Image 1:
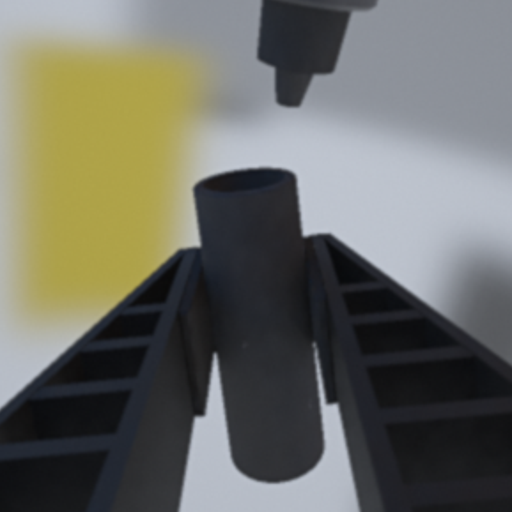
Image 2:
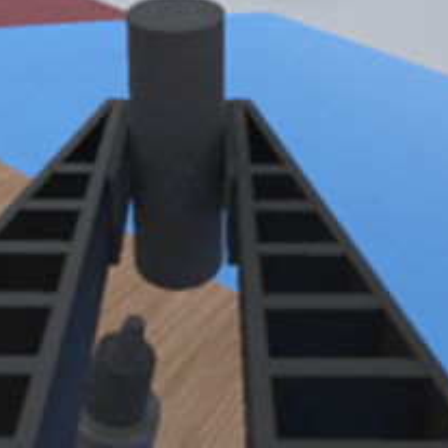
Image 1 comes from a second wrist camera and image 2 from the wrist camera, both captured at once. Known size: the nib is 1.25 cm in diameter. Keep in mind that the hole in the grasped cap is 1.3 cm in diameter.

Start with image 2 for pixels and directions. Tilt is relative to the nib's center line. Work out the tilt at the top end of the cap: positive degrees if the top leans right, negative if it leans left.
-14°
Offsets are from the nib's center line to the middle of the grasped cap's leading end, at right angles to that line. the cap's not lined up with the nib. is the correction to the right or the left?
to the left
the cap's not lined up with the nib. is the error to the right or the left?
to the right
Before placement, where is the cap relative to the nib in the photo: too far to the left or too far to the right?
It's too far to the right.
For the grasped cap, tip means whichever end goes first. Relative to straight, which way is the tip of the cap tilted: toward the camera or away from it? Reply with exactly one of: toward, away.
away
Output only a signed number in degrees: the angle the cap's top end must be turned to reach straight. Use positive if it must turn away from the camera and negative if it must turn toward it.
13
